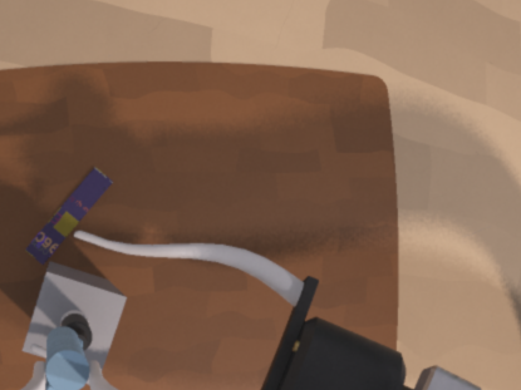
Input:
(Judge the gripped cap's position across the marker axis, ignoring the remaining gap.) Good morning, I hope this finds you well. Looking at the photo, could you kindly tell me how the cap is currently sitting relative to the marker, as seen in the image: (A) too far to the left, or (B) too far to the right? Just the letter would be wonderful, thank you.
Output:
A
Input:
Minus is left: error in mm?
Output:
-7 mm
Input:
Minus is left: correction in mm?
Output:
7 mm
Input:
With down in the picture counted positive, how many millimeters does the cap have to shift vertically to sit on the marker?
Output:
5 mm
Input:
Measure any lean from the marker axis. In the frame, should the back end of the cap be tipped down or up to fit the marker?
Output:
down
